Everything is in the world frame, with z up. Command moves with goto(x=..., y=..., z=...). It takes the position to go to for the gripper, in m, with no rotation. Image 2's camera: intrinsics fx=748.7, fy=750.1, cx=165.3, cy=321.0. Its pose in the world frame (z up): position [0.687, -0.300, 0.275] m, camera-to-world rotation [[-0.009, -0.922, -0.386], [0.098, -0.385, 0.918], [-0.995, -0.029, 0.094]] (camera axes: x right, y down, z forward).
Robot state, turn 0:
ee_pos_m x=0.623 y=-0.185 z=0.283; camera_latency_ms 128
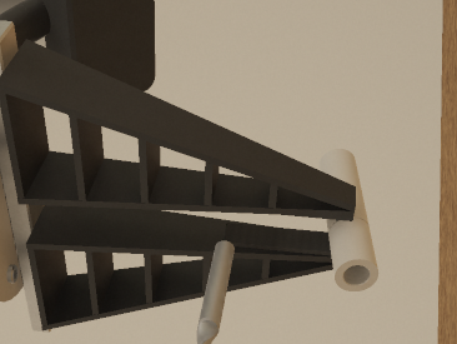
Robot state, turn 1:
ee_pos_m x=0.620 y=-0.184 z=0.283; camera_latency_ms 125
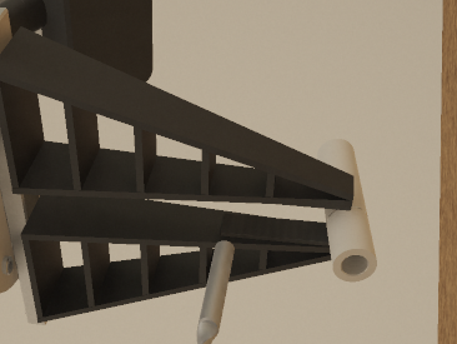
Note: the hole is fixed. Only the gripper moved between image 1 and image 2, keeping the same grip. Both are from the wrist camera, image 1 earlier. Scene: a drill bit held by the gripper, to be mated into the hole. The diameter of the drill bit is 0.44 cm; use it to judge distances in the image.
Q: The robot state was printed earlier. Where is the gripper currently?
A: x=0.620 y=-0.184 z=0.283

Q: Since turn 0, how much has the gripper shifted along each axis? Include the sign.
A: x=-0.003 y=0.001 z=0.000
